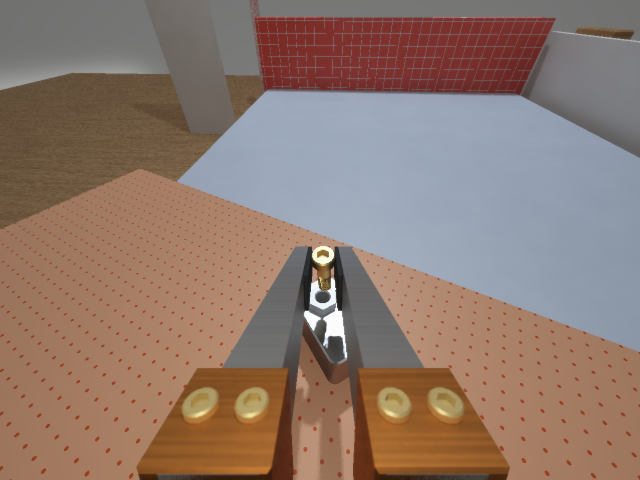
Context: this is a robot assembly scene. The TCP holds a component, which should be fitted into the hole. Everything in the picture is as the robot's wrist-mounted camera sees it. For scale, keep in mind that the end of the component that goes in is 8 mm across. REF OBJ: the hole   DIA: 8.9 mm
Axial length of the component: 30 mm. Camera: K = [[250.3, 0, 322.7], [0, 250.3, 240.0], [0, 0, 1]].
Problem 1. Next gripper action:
Swing the component's tail end 2° right and 6° to the far side, pivoting on its tip. Move the component 1 mm left and 3 mm to the far side. Then slide it straight in.
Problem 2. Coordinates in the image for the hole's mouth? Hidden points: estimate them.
(322, 296)
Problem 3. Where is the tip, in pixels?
(324, 285)
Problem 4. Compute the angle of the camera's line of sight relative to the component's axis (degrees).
30°
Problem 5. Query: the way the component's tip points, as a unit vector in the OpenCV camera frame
[0.04, 0.65, 0.76]
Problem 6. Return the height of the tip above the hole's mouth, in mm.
16 mm
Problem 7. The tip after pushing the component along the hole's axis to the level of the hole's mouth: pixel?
(324, 301)
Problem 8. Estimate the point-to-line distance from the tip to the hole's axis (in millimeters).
4 mm
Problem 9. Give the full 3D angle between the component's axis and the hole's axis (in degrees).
7°
